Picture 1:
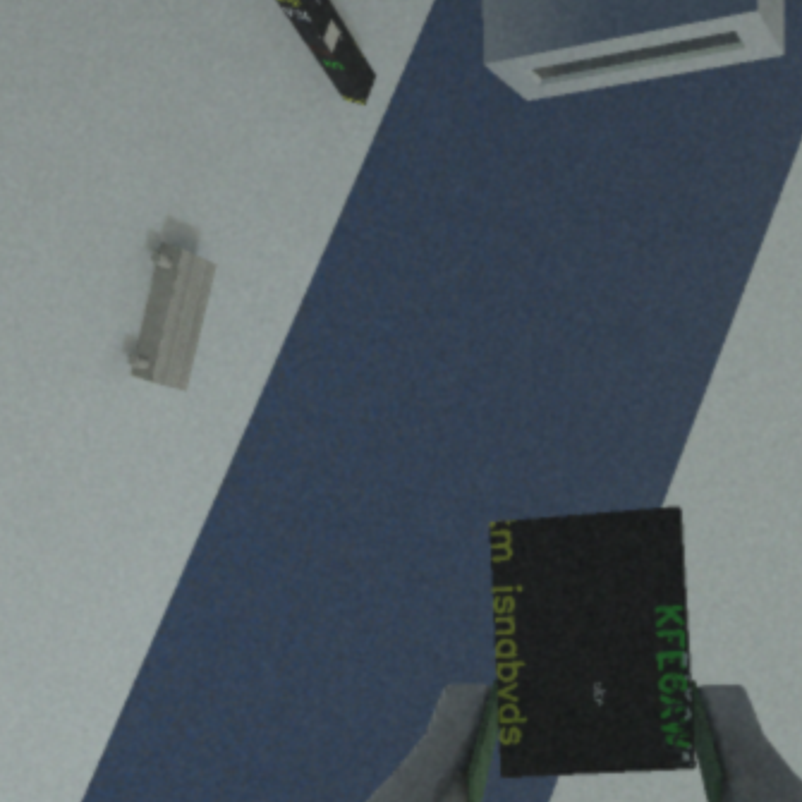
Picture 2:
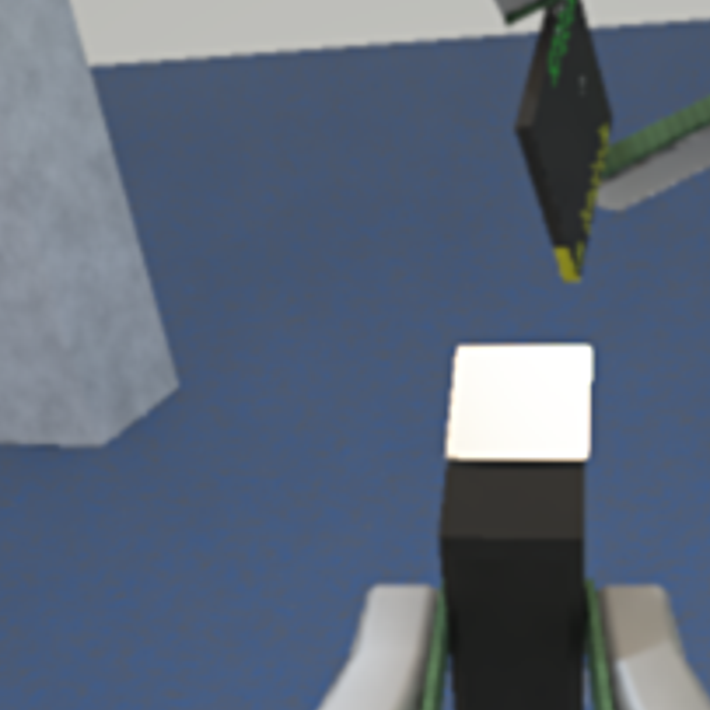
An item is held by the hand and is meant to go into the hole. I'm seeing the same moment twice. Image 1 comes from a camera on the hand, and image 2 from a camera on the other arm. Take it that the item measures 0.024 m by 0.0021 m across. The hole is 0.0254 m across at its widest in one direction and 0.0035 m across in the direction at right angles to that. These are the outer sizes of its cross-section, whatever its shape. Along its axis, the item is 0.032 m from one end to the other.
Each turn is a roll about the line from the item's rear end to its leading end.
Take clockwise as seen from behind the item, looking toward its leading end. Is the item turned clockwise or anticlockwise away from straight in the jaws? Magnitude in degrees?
11° anticlockwise
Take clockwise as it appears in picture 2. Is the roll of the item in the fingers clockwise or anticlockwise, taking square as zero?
clockwise
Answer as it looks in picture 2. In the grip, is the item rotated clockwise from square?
yes
